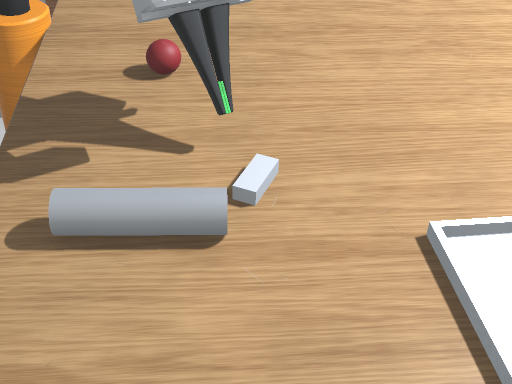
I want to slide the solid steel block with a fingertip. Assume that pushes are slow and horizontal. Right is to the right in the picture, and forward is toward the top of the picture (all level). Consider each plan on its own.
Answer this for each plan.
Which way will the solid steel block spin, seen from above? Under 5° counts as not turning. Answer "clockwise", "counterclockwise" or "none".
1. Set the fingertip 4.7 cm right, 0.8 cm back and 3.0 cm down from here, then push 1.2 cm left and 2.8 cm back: none
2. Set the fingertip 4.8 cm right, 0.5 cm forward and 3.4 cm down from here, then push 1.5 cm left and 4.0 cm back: none
